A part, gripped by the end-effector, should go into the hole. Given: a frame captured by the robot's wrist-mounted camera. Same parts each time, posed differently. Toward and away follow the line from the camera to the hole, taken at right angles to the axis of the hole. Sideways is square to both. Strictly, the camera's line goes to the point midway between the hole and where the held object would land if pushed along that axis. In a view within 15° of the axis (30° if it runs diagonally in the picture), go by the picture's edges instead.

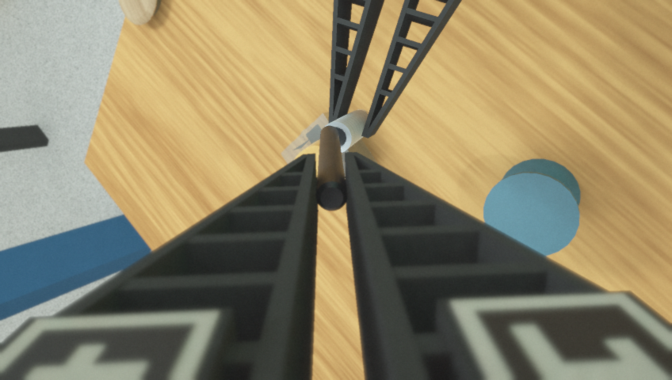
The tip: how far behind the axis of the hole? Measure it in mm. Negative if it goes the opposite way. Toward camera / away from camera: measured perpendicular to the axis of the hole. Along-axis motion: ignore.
1.4
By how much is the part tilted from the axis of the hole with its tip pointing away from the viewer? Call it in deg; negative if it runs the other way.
17
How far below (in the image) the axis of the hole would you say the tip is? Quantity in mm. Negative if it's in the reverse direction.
-2.9
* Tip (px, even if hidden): (329, 134)

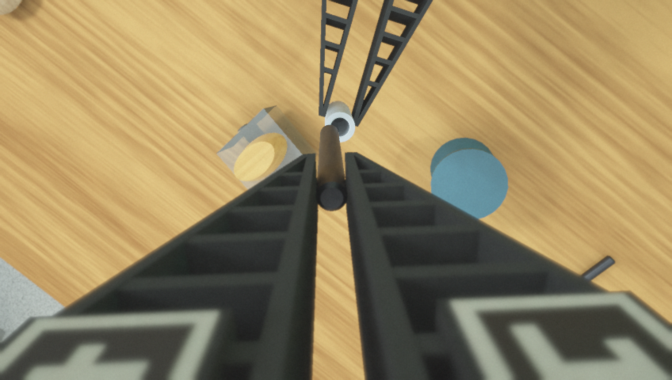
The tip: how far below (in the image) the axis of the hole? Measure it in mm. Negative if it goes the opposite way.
0.5
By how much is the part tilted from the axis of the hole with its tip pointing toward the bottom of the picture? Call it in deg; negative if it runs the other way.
0
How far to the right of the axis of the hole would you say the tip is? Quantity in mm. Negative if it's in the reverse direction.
-5.0
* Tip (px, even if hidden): (329, 133)

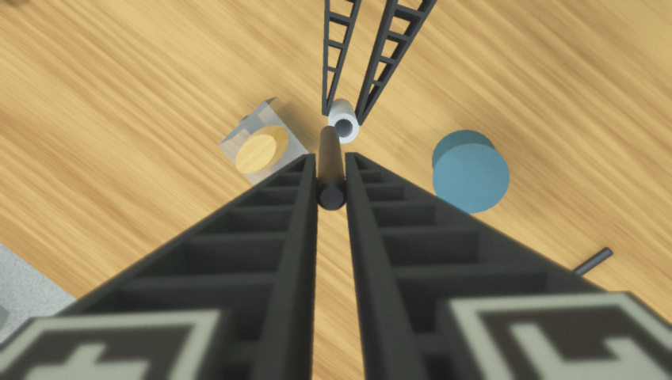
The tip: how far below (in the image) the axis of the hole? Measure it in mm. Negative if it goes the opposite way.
-0.1
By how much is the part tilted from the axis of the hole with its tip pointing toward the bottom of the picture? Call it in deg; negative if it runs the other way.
3
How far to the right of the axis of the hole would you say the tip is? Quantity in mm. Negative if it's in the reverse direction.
-6.7
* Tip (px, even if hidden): (329, 134)

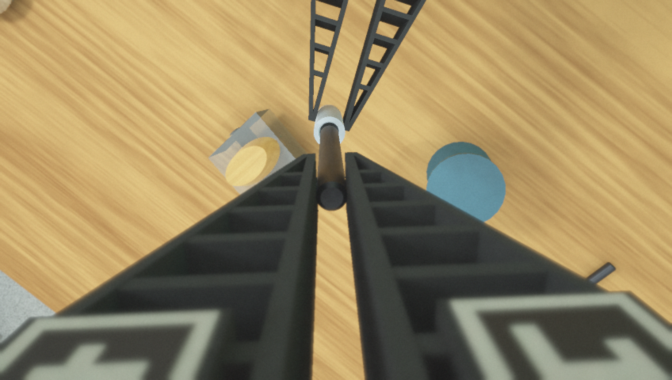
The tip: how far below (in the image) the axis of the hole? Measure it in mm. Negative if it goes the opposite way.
0.0
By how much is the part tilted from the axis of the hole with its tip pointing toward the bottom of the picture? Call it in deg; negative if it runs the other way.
0
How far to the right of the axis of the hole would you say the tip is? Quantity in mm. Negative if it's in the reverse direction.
0.0
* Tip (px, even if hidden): (329, 134)

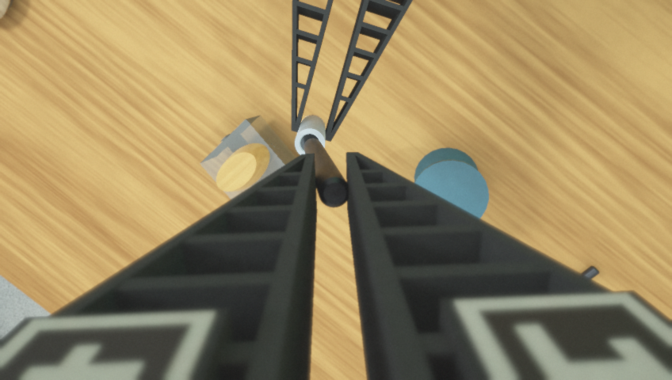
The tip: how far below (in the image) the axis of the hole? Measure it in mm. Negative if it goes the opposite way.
-0.6
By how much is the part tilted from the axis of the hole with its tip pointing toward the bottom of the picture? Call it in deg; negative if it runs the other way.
5
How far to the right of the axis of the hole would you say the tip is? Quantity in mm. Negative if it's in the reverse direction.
1.6
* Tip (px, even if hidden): (312, 147)

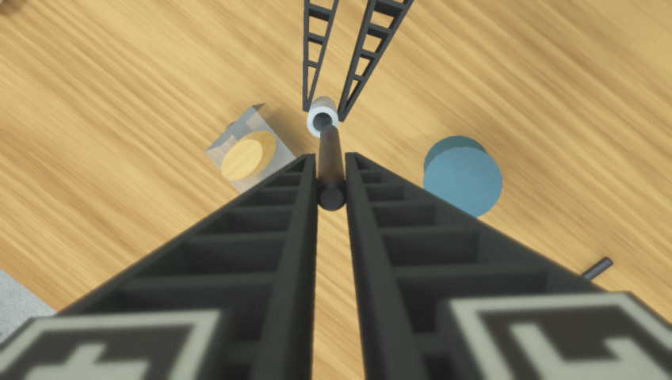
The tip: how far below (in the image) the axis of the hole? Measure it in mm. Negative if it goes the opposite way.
4.0
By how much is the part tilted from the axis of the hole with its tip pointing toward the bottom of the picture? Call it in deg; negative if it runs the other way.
0
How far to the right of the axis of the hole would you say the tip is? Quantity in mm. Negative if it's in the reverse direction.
2.9
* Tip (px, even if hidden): (329, 133)

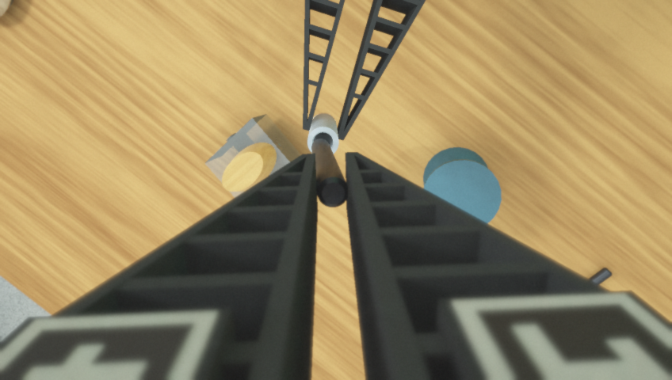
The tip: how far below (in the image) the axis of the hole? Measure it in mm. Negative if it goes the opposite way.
1.5
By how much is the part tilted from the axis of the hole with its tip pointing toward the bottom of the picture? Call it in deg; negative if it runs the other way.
5
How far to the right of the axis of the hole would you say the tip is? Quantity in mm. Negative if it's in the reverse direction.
-1.1
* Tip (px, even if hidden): (320, 147)

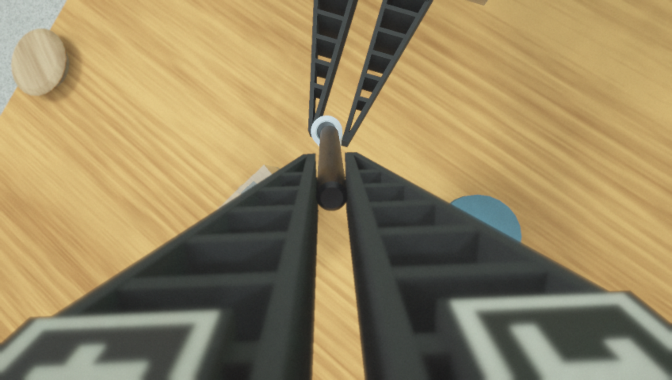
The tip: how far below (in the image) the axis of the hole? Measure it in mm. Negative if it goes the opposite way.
1.7
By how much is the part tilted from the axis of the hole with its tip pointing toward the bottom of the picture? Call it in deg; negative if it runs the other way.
-17
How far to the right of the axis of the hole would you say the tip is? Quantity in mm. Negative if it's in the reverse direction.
1.4
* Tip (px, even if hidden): (329, 134)
